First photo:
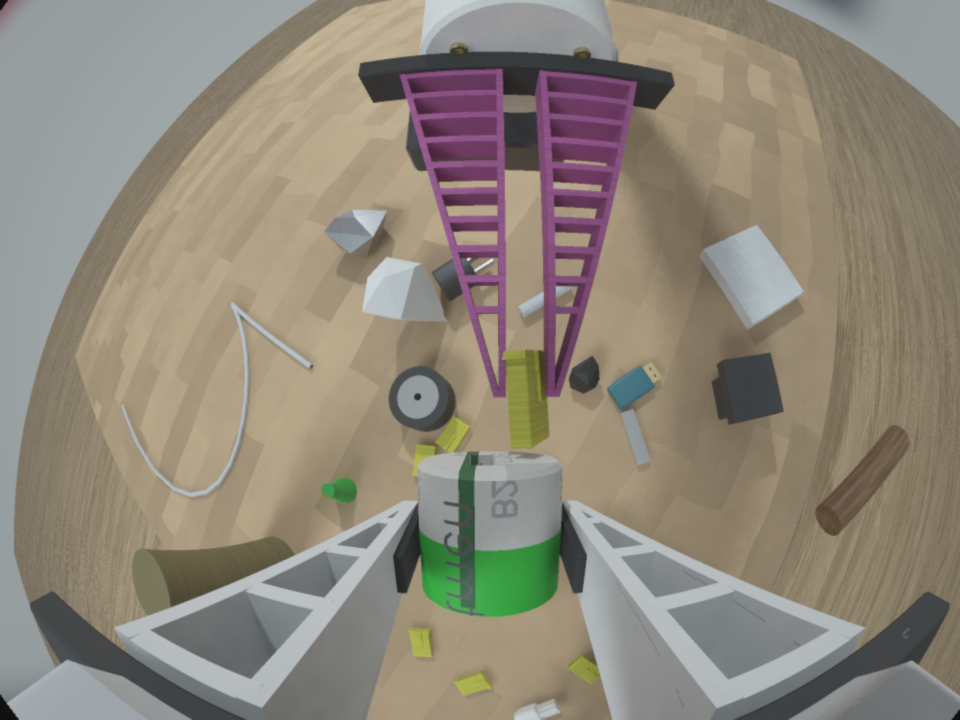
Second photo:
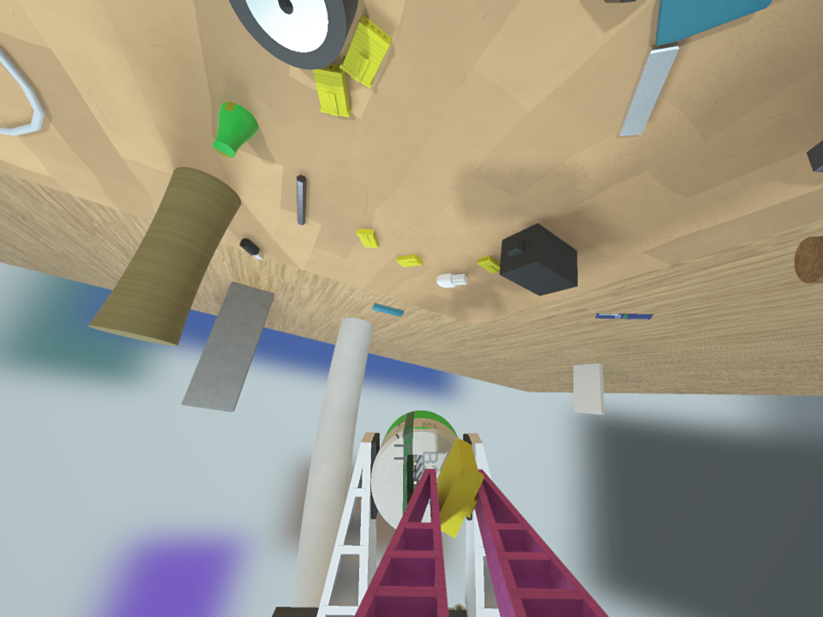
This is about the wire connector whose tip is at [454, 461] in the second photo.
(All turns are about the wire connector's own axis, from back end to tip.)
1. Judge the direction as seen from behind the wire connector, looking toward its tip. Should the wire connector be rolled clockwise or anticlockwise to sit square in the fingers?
Anticlockwise
